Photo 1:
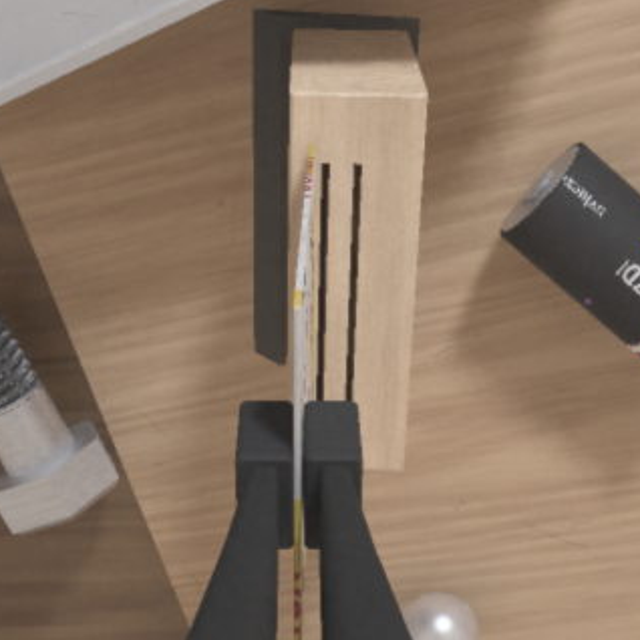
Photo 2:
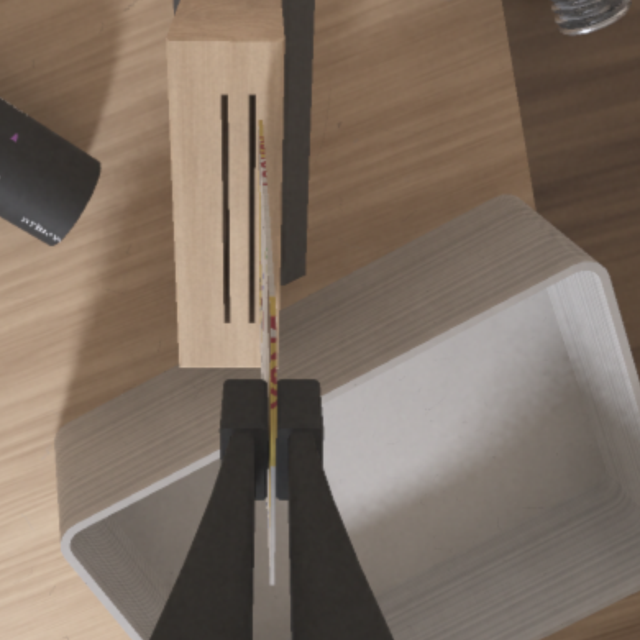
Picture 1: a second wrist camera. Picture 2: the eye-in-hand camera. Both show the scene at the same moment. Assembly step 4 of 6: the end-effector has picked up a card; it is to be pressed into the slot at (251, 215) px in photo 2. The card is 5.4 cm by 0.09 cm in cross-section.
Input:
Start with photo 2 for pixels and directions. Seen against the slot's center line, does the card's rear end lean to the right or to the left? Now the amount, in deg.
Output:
1° right
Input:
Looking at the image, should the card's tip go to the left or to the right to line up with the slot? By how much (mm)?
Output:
2.2 mm left
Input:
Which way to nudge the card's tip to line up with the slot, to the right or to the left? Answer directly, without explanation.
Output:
left
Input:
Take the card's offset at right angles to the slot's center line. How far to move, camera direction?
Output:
4.1 mm toward the camera.
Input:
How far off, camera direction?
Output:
4.1 mm too far from the camera.
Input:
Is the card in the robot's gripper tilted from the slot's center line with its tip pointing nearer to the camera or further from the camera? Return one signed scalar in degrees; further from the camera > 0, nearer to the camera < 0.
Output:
-3
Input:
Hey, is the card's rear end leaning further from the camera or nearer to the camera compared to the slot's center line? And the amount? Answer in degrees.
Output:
3° further
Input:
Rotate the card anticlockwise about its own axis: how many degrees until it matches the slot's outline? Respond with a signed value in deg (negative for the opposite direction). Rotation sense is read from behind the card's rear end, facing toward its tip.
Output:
-1
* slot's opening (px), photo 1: [322, 300]
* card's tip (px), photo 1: [311, 284]
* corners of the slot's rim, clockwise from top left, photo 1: [321, 166], [329, 167], [323, 420], [315, 420]
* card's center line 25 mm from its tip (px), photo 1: [308, 331]
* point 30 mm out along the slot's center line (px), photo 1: [323, 368]
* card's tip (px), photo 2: [261, 235]
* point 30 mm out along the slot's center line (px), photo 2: [250, 269]
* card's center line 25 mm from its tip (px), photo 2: [263, 286]
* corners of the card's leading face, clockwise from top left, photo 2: [258, 125], [262, 125], [263, 332], [259, 332]
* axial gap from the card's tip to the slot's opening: 1.6 mm
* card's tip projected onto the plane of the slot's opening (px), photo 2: [261, 232]
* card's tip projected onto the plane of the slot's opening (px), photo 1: [311, 281]
